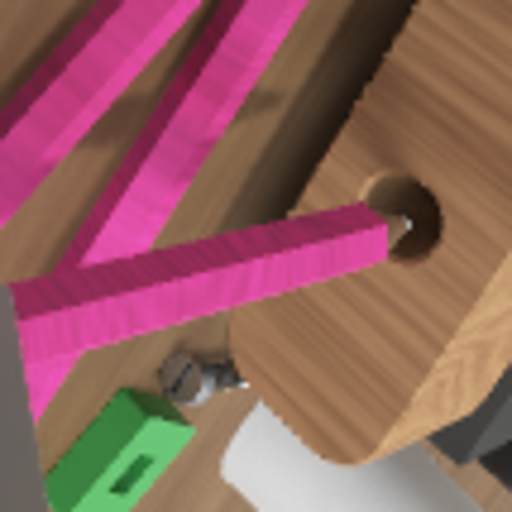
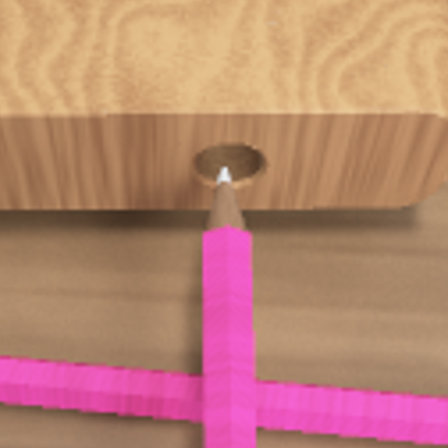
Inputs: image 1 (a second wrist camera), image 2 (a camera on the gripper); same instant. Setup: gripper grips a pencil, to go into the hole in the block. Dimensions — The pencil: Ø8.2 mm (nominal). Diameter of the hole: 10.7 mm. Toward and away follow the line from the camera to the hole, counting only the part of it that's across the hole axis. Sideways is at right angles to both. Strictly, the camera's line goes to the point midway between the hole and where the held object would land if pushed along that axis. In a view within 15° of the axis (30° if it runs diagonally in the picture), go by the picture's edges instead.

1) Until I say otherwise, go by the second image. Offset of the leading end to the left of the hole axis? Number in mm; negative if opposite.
0.7
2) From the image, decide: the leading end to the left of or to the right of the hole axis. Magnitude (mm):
left, 0.7 mm
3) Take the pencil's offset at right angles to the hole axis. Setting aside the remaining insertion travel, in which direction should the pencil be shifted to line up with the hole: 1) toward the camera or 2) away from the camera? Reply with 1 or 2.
2
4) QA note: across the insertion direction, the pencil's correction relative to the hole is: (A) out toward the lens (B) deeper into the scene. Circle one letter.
B
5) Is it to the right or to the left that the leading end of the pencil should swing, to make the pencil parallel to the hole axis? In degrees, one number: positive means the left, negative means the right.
0.0
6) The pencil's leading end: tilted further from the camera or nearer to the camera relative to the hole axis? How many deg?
0.0°
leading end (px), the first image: (408, 222)
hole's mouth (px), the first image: (400, 216)
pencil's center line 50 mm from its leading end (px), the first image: (187, 281)
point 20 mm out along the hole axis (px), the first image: (322, 236)
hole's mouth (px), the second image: (229, 166)
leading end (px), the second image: (224, 168)
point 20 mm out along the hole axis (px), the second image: (231, 280)
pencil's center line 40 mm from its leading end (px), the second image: (229, 409)
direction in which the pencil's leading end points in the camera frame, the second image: [0.01, -0.94, 0.34]
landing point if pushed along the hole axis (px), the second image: (224, 159)
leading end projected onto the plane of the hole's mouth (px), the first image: (414, 221)
